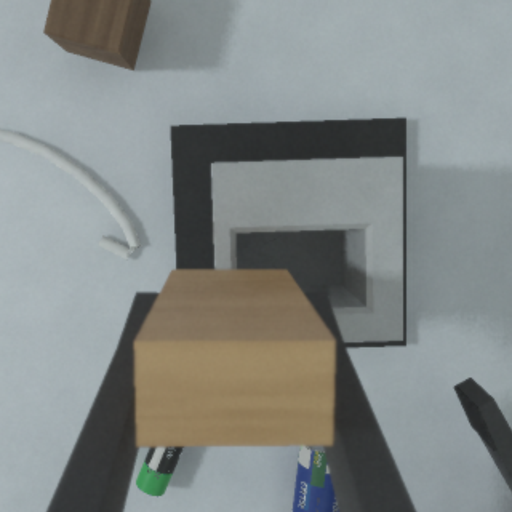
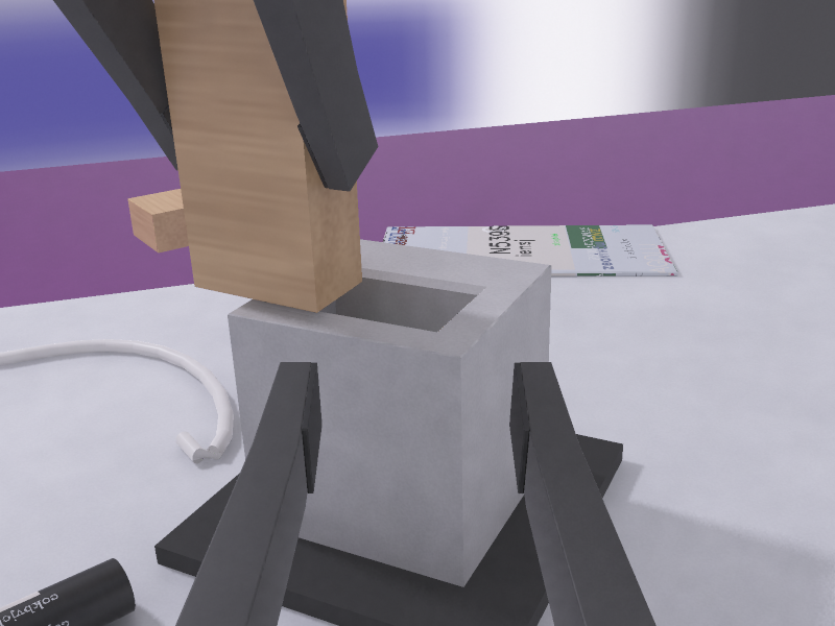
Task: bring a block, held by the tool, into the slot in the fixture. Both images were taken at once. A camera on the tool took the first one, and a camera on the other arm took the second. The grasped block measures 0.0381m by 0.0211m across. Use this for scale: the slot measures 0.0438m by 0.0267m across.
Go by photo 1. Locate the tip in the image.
x=229, y=300
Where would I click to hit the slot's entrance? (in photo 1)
x=302, y=270
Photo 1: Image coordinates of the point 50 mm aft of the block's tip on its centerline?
x=231, y=340
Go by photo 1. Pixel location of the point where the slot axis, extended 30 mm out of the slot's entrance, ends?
x=313, y=284
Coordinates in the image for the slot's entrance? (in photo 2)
x=378, y=294
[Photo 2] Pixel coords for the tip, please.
x=278, y=284
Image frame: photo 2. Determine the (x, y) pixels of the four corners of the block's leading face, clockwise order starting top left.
x=194, y=287, x=244, y=259, x=362, y=282, x=317, y=313
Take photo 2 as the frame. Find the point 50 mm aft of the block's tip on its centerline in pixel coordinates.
x=259, y=90
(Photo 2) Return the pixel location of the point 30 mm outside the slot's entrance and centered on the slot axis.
x=373, y=181
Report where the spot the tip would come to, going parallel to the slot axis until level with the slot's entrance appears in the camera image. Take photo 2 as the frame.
x=279, y=293
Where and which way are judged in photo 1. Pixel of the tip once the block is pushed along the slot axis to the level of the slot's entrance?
x=229, y=299
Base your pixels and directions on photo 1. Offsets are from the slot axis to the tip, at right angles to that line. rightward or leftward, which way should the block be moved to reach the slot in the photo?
rightward
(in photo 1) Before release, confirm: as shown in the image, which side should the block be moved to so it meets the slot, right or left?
Right
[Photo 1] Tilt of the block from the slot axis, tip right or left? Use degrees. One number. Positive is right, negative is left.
-1
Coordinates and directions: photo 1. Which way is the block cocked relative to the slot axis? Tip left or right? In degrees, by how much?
left, 1 degree
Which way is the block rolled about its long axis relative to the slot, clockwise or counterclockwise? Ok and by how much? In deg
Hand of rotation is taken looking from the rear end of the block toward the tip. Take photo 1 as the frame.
clockwise, 2 degrees
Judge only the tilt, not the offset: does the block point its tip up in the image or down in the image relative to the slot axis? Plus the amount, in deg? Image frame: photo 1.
up, 1 degree
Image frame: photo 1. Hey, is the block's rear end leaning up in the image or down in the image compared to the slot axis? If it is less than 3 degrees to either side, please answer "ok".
ok
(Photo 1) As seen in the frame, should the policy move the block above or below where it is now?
Above
